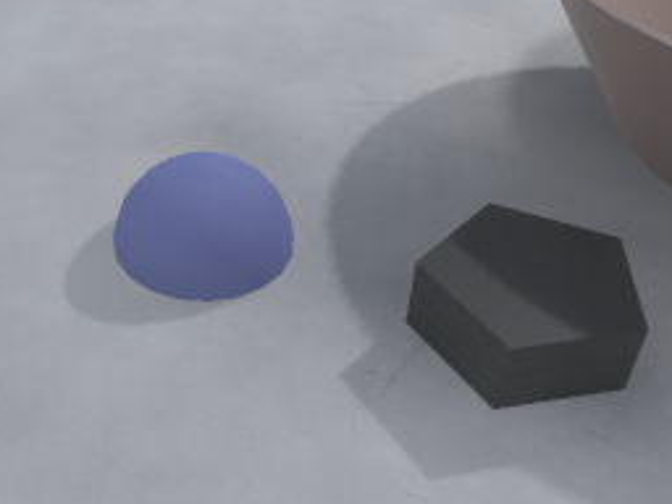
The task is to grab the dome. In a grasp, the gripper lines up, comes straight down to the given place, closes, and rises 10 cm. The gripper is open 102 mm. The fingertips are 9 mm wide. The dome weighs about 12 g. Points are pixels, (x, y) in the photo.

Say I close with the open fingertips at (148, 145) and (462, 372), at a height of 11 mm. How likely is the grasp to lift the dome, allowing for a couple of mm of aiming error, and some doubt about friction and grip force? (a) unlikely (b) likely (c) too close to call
c
